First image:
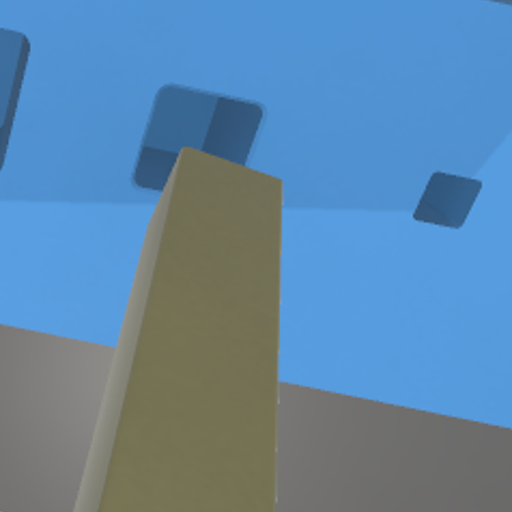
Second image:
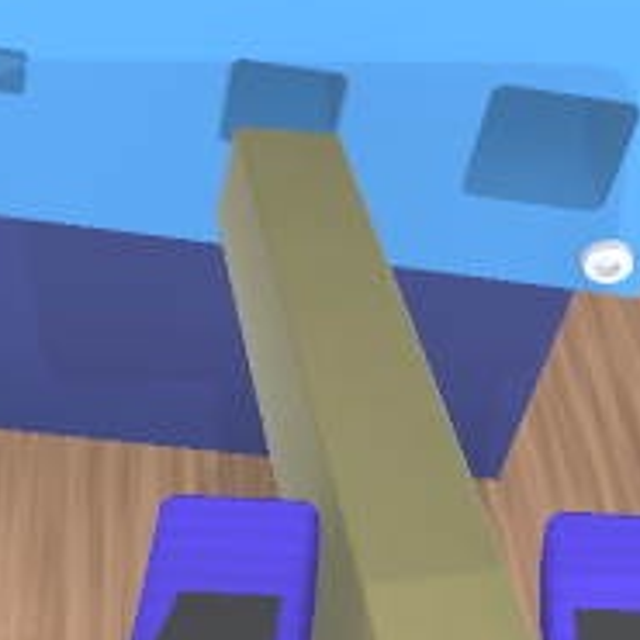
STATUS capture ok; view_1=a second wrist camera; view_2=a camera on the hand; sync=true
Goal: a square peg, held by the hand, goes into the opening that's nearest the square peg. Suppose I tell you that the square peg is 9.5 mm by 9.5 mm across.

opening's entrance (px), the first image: x=197, y=147
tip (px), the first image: x=212, y=205
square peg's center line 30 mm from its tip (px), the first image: x=180, y=416
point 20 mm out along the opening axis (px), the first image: x=243, y=216
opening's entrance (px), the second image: x=282, y=111
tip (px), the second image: x=277, y=175
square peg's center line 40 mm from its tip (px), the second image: x=385, y=529
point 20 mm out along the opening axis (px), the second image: x=266, y=271
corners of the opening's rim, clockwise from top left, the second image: x=234, y=60, x=348, y=77, x=328, y=159, x=218, y=144
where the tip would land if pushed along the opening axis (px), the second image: x=285, y=93
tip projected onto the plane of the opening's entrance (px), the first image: x=190, y=169
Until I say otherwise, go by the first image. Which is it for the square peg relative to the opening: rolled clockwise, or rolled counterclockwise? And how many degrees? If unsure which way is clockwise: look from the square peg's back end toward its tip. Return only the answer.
clockwise, 4°
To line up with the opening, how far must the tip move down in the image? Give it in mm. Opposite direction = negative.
-2.3
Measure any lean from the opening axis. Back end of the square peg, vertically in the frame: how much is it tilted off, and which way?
9°, down
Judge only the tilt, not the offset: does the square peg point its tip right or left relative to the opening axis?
right
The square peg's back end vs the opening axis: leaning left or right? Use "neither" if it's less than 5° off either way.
left
